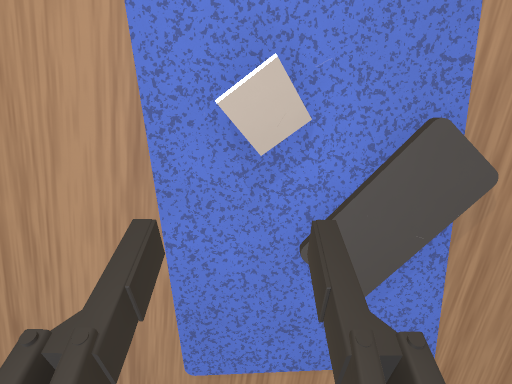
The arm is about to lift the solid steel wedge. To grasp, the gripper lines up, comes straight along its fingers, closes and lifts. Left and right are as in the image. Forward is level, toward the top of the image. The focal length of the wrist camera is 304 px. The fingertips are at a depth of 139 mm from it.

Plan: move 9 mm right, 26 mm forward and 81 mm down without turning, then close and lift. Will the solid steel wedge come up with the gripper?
No

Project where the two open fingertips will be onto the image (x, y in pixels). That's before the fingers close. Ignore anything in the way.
[206, 152] and [305, 152]

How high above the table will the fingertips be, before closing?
9 mm
